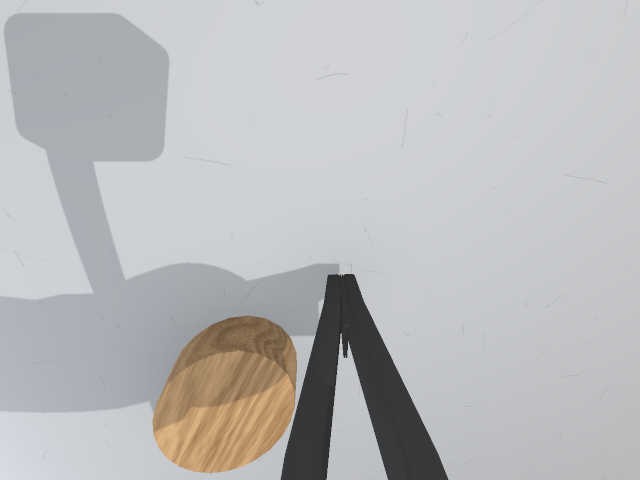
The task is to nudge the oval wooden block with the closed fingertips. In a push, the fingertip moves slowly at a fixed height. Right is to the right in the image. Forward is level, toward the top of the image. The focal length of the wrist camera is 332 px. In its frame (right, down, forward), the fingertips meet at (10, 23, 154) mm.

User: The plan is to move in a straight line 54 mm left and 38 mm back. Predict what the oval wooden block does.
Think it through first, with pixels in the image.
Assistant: The push goes from (340, 290) to (234, 348).
In the image, it goes mostly left.
The center of mass is at (226, 401).
The push's line passes above the center of mass.
Pushing left, above the center of mass, turns it counterclockwise.
Answer: It slides, and turns counterclockwise by about 10° (seen from above).
